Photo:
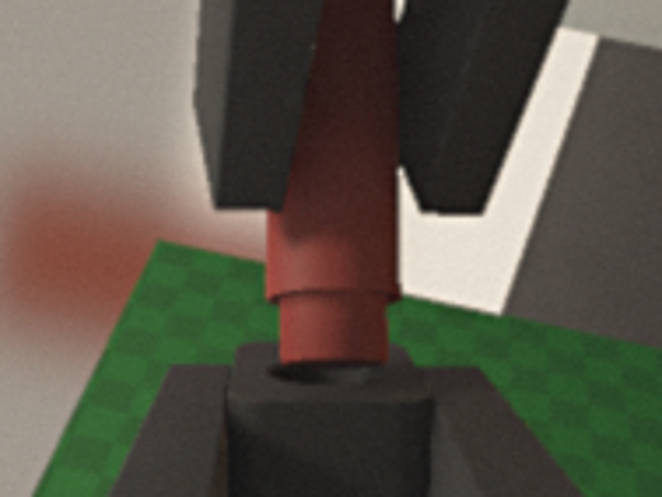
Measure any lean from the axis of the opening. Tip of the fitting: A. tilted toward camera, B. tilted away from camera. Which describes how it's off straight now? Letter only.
A
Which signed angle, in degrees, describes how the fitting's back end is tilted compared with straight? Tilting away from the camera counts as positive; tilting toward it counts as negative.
+19°
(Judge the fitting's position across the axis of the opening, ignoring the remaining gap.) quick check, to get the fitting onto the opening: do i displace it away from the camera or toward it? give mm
away from the camera, 5.0 mm
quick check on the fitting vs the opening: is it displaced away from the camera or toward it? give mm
toward the camera, 5.0 mm
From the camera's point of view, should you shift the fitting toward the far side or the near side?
The far side
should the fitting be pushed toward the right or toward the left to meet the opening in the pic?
toward the left
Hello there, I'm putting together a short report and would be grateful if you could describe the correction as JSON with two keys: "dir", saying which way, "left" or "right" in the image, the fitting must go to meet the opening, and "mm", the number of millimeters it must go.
{"dir": "left", "mm": 1.4}
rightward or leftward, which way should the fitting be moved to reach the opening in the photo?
leftward
